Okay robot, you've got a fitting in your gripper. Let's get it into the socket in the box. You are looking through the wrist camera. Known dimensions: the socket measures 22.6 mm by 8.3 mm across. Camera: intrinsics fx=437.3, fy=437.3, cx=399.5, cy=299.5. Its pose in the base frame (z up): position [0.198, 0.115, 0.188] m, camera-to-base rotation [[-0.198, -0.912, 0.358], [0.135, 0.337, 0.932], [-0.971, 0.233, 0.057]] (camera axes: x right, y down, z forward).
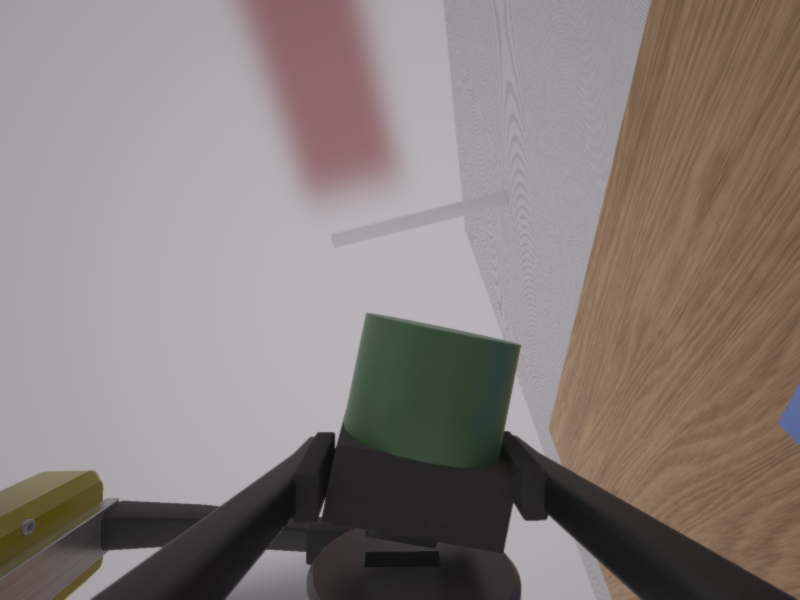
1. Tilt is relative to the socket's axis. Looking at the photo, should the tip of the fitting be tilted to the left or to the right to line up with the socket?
To the right.
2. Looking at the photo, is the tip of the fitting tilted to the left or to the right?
To the left.
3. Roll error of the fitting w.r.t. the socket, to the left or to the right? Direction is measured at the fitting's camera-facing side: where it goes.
right
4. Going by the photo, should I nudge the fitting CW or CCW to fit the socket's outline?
Nudge it 2° CW.
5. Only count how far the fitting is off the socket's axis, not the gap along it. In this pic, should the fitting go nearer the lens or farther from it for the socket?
Nearer
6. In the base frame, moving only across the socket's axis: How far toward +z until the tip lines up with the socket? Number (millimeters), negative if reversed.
-1.2
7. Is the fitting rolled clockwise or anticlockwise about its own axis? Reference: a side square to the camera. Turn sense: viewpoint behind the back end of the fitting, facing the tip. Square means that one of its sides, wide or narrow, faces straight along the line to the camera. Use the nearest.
anticlockwise
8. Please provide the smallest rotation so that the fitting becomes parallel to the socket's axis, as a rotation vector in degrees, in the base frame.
[-4, -11, 0]
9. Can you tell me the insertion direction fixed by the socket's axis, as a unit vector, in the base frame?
[-0.92, 0.31, 0.23]
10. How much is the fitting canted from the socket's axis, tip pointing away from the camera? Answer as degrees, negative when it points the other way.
1
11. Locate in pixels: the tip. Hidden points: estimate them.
(399, 536)
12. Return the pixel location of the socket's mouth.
(402, 558)
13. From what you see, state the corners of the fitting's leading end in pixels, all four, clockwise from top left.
(366, 524), (431, 535), (434, 548), (366, 536)
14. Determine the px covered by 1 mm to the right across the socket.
3.3
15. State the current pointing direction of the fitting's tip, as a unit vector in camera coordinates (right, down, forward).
[-0.20, 0.98, -0.02]
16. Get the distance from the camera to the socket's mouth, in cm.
15.3 cm
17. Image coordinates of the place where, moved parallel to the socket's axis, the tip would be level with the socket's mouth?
(399, 551)
